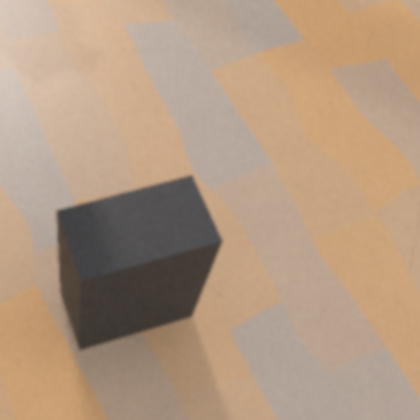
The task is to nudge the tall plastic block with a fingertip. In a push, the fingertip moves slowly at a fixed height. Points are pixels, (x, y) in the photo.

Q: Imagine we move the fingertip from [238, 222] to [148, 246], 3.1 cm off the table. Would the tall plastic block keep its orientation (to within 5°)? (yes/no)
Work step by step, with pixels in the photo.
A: In the photo, it goes mostly left.
The center of mass is at [131, 269].
The push's line passes above the center of mass.
Pushing left, above the center of mass, turns it counterclockwise.
Answer: no
